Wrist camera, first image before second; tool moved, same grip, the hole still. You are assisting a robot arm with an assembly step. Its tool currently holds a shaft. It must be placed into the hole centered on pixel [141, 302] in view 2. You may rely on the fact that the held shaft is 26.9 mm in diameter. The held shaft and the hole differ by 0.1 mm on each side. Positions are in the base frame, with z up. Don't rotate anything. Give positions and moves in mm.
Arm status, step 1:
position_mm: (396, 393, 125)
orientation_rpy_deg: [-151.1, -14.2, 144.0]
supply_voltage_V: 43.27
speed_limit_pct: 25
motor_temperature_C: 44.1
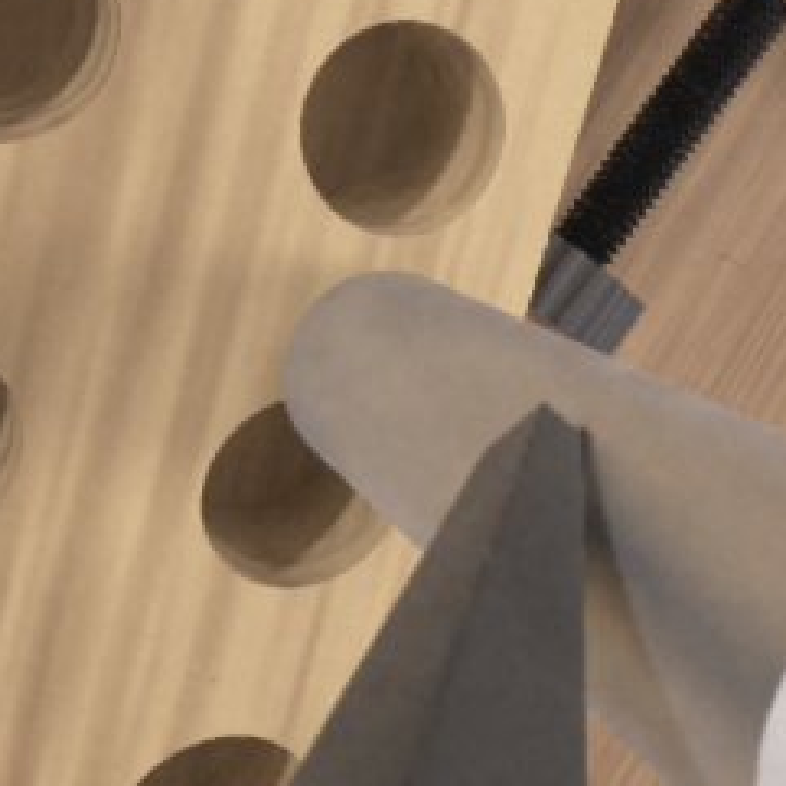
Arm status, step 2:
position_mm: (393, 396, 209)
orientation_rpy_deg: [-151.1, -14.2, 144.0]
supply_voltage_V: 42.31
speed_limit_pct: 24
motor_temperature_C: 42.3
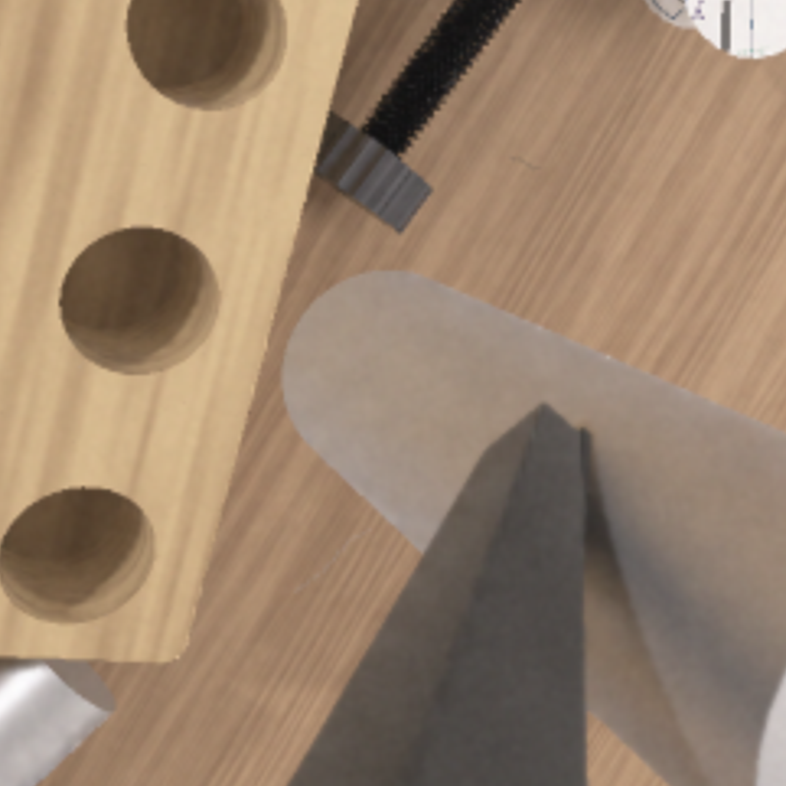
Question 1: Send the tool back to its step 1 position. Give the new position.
(396, 393, 125)
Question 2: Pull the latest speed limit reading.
24%
